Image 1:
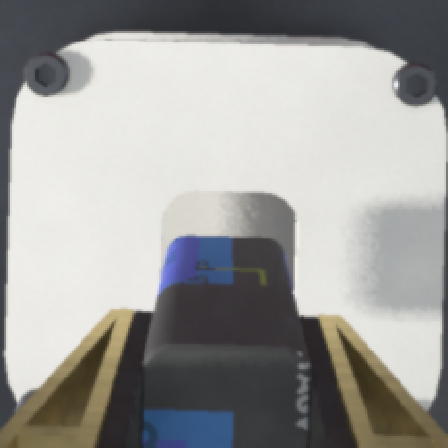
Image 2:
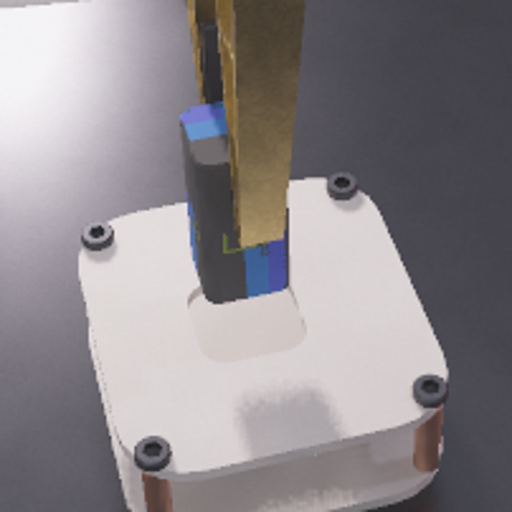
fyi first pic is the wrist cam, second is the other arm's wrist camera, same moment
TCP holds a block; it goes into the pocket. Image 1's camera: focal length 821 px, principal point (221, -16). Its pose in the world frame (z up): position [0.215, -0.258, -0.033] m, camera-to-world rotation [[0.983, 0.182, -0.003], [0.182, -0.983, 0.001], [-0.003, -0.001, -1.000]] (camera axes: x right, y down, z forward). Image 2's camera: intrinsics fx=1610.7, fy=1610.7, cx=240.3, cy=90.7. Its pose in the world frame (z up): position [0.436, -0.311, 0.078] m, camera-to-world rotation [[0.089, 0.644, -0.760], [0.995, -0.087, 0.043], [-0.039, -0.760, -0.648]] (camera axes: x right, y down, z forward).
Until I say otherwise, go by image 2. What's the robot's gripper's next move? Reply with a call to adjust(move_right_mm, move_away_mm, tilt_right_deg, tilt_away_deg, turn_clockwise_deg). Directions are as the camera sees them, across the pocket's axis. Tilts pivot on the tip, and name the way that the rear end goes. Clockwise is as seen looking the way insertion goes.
adjust(0.7, -0.5, 0, 0, 0)
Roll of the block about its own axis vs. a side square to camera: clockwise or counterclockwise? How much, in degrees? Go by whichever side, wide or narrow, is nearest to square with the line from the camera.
counterclockwise, 12°
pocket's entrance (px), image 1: (228, 259)
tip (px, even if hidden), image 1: (224, 294)
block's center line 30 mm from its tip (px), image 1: (224, 403)
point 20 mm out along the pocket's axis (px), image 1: (229, 309)
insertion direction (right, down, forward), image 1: [0.00, 0.00, 1.00]
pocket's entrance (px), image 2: (246, 316)
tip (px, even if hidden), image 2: (240, 268)
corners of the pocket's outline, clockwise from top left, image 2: (182, 288), (284, 267), (313, 344), (205, 368)
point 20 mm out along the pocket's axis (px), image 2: (242, 245)
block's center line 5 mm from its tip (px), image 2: (239, 249)
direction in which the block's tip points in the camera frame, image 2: [0.04, 0.76, 0.65]
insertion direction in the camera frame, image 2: [0.04, 0.76, 0.65]
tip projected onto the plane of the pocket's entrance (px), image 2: (242, 314)
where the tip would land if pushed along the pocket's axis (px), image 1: (224, 262)
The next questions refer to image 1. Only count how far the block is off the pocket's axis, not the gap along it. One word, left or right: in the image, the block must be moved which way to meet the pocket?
right
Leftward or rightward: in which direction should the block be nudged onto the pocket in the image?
Rightward
